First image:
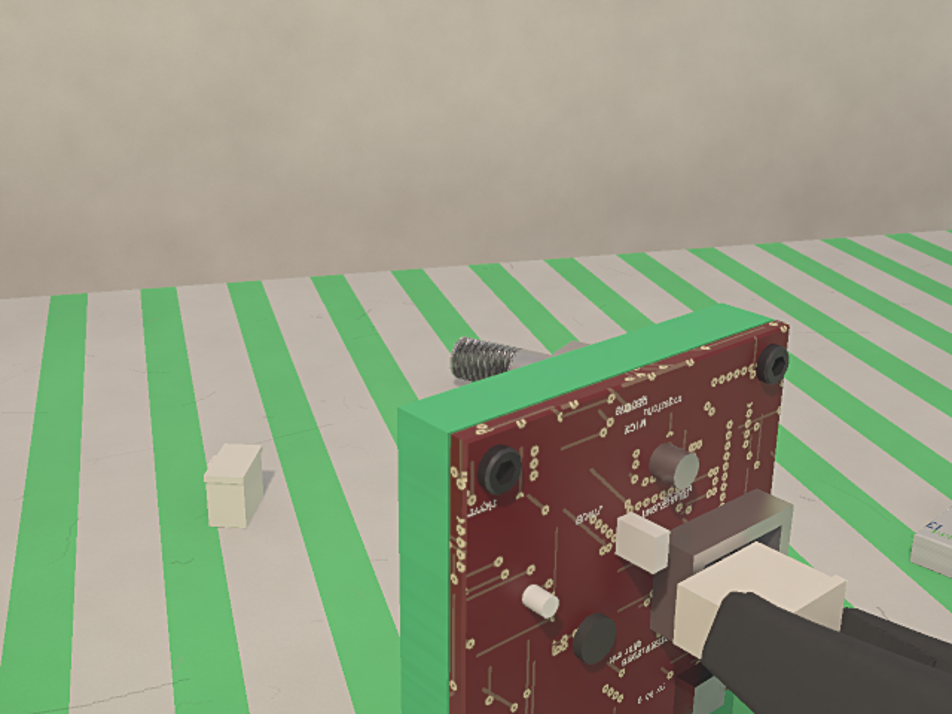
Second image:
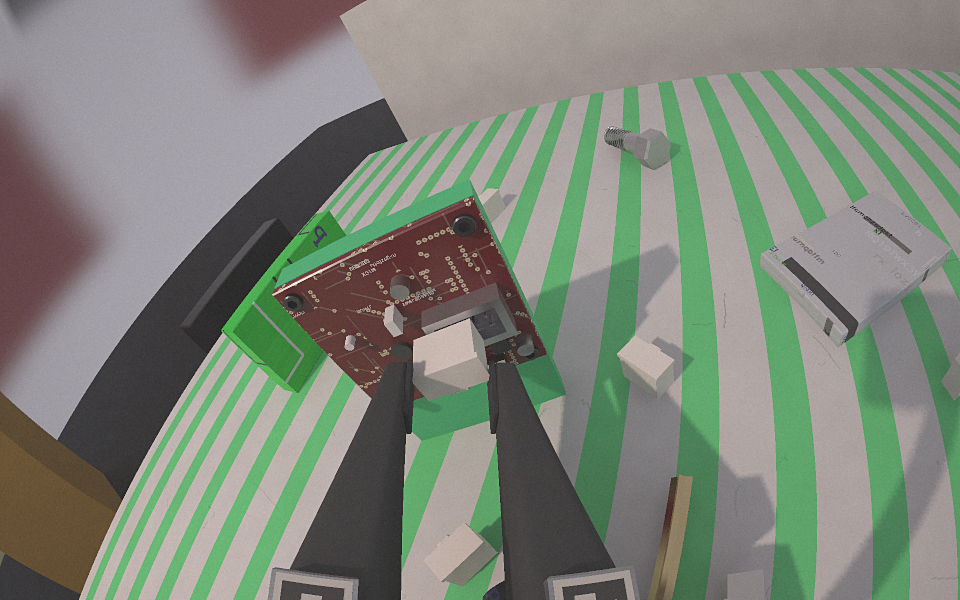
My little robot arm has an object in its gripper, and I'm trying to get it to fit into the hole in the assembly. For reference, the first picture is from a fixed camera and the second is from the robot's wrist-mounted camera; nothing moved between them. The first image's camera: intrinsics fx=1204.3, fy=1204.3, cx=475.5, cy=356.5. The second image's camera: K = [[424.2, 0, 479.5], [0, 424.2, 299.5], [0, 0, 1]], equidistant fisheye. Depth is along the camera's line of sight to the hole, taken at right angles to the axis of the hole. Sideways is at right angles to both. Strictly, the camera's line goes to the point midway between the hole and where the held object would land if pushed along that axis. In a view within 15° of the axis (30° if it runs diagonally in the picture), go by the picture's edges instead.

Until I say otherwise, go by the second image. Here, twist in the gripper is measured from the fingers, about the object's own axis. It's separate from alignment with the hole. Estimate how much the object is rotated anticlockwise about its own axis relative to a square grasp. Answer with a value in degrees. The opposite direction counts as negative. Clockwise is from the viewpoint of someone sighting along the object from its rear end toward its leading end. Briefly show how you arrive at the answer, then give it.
Across its leading end, its midline runs from (421, 349) to (476, 328)
Square in the fingers, that would run from (417, 340) to (479, 338)
So it's rolled about 26° anticlockwise
=> 26

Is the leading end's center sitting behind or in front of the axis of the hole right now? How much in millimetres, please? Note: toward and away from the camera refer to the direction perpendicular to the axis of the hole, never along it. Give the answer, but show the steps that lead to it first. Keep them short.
The second image: leading end at (448, 339), hole at (470, 331)
The first image: leading end at (714, 590), hole at (741, 575)
Let g be the gap along the axis, d the offset away from the second image's camera, and s the offset to the right in the second image
s ≈ -7.3 mm
In the second image it looks 1.8 mm out along the axis: 0.7 g + 0.71 d + 0.03 s = 1.8
In the first image it looks 4.1 mm across the axis (down is positive): 0.96 d - 0.26 s = 4.1
Solving: g = 0.6 mm, d = 2.3 mm
=> behind, 2.3 mm

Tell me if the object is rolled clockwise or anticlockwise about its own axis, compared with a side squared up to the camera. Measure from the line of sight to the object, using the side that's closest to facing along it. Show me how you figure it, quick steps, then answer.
Across its leading end, its midline runs from (421, 349) to (476, 328)
Square to the camera, that would run from (417, 341) to (479, 337)
So it's rolled about 23° anticlockwise
=> anticlockwise

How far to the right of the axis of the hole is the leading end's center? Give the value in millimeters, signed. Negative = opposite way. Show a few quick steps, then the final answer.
Leading end at (448, 339), hole at (470, 331)
Gap along the axis ≈ 0.5 mm
Pushed straight in, it lands at (448, 338)
Its miss has a component of 22.9 px to the left
Scale that way ≈ 3.13 px/mm
Offset = 22.9 / 3.13 = 7.3 mm
=> -7.3
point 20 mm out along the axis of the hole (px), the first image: (846, 628)
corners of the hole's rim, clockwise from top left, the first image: (704, 565), (782, 524), (775, 584), (698, 627)
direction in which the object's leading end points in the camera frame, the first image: [-0.65, -0.28, 0.70]
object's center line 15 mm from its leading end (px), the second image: (451, 375)
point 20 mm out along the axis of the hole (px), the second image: (477, 379)
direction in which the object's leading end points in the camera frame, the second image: [-0.11, -0.64, 0.76]
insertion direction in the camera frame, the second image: [-0.11, -0.64, 0.76]
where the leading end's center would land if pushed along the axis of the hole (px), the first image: (711, 589)
